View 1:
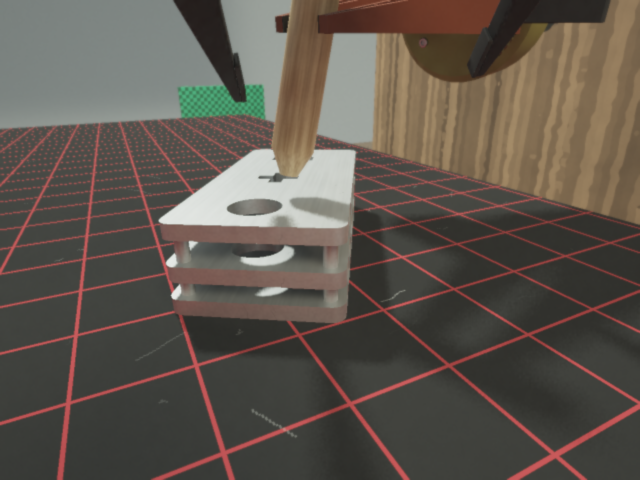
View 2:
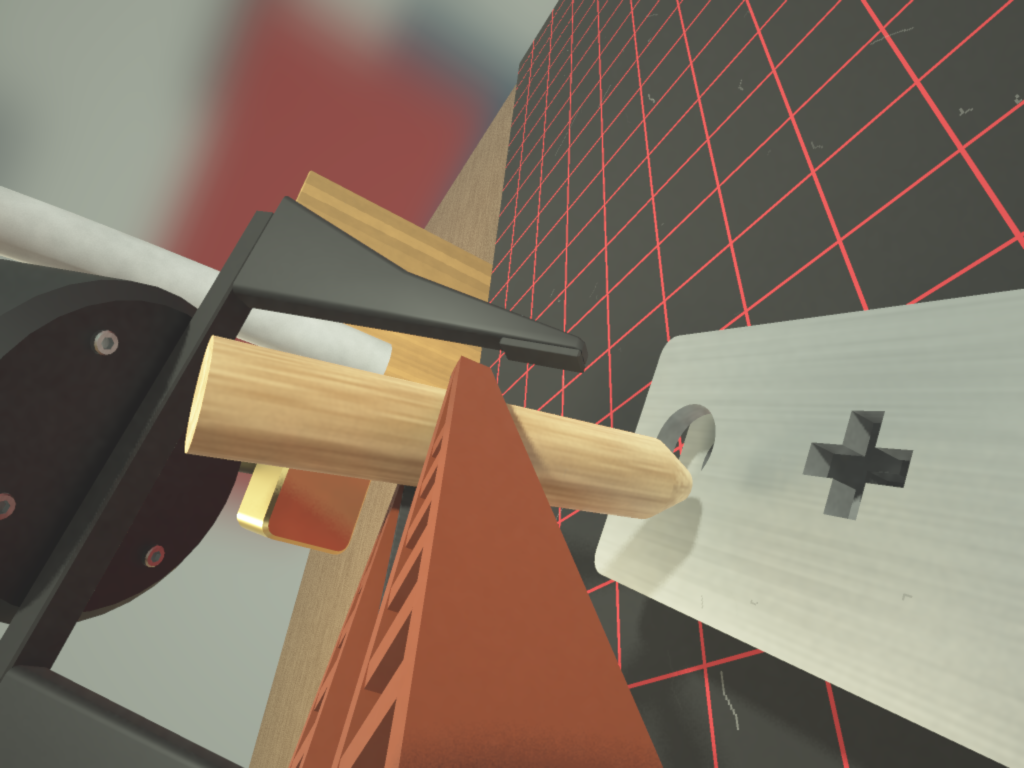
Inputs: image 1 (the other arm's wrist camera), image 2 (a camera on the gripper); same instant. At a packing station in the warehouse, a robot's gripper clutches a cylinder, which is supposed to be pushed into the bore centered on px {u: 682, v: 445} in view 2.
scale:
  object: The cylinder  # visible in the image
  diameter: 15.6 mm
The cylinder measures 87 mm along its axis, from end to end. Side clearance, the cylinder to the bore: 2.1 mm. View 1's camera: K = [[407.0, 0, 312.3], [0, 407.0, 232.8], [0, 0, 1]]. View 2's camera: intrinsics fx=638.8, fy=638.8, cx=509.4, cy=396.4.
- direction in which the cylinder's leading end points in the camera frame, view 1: [-0.17, 0.94, 0.29]
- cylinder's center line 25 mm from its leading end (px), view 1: (299, 105)
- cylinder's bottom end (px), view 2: (679, 484)
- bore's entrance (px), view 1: (254, 206)
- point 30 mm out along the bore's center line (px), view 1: (248, 118)
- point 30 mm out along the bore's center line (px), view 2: (572, 395)
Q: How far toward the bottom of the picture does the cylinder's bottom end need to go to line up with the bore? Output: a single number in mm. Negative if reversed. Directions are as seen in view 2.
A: -7.7
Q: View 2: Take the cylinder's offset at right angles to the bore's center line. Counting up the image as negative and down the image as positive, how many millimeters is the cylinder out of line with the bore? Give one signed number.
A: +7.7 mm
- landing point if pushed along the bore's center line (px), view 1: (289, 196)
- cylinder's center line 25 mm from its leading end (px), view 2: (577, 465)
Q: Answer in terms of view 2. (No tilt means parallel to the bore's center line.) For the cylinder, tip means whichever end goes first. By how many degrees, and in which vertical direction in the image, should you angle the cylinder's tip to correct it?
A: 8.7° down
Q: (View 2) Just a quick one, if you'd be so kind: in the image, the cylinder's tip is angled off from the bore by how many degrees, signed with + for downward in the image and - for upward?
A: -8.7°
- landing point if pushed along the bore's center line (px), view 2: (710, 497)
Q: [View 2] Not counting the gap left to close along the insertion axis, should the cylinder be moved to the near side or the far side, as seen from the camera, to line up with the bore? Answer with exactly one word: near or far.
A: far
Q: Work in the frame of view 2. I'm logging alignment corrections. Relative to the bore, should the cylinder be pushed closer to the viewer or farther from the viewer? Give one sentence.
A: It should be pushed farther from the viewer.
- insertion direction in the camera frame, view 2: [0.85, 0.37, 0.38]
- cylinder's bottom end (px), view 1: (288, 174)
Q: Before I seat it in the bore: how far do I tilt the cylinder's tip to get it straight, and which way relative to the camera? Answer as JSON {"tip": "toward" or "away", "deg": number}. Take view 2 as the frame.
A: {"tip": "toward", "deg": 7.8}
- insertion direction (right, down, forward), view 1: [0.02, 0.93, 0.37]
